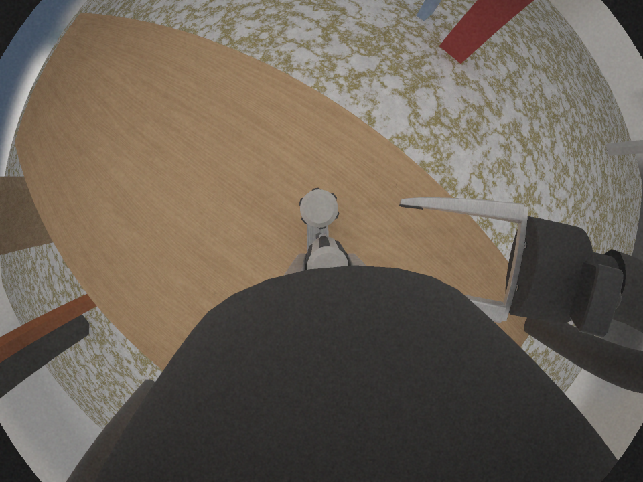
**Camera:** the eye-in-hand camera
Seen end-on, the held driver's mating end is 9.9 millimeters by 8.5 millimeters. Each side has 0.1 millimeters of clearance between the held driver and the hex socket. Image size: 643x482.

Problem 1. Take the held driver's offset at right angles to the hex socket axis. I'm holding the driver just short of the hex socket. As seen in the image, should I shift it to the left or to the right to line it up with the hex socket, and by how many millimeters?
To the left, 4 mm
